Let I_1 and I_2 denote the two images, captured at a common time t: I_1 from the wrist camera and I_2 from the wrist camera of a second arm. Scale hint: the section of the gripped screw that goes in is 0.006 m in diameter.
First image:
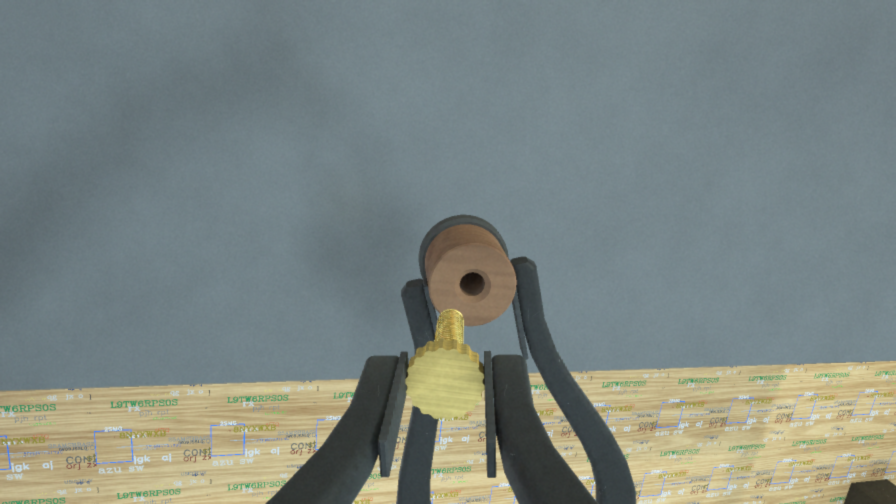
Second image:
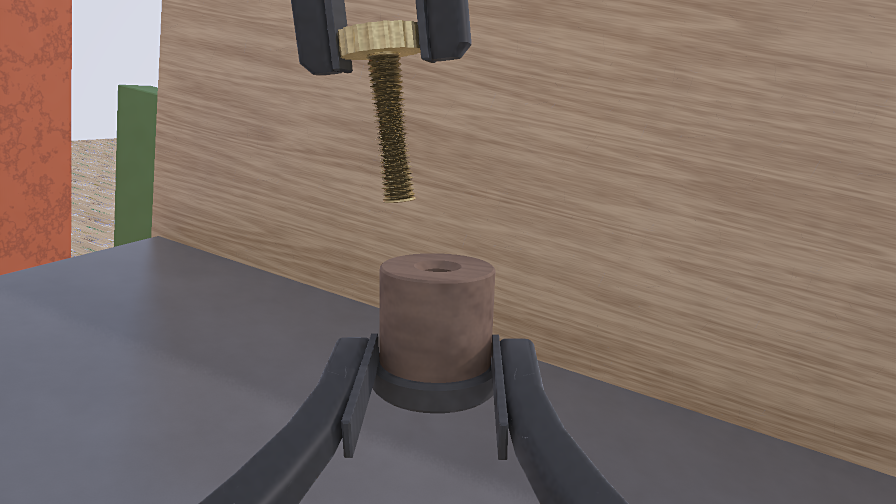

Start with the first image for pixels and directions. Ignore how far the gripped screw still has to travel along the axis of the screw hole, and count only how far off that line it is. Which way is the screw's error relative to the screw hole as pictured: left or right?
Left

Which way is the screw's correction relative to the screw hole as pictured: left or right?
Right

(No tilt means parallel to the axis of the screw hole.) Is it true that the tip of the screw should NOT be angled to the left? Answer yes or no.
no

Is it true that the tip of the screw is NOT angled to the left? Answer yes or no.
yes

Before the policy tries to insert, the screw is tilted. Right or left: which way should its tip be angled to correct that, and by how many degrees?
Left, 7 degrees

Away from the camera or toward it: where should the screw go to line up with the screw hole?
Toward it

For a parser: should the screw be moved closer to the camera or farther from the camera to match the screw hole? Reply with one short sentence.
It should be moved closer to the camera.

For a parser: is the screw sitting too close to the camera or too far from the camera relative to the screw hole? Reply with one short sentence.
It is too far from the camera.

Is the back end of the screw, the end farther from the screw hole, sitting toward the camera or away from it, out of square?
Toward the camera

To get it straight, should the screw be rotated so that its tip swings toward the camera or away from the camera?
Toward the camera
